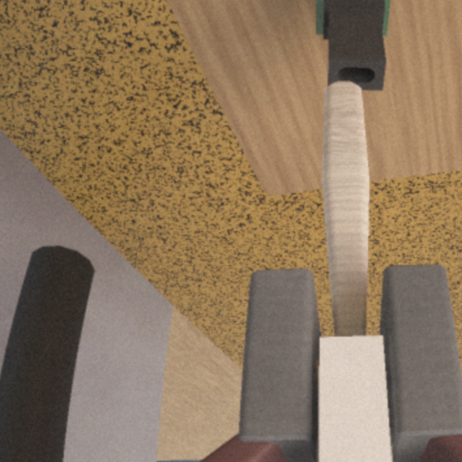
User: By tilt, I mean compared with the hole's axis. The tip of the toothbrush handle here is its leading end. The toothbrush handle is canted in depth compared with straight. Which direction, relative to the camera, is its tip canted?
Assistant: Away from the camera
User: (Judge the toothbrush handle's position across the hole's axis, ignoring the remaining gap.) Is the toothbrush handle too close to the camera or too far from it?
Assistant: Too close
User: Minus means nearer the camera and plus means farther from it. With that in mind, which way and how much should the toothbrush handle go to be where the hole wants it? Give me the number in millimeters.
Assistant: +9 mm
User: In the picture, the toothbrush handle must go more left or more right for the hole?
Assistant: More right
